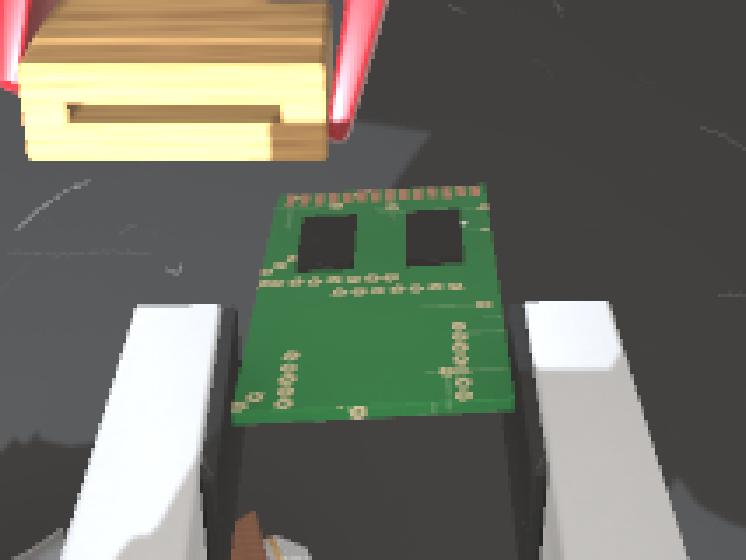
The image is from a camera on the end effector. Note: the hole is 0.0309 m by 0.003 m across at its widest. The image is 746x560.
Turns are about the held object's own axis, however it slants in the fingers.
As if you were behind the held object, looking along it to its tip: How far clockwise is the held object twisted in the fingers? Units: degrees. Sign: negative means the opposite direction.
-3
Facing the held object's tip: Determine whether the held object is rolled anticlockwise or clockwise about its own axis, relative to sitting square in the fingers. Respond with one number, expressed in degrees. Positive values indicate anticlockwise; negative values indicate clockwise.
-3
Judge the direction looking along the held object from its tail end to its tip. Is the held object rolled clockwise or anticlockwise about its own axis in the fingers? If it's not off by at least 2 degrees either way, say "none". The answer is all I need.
anticlockwise
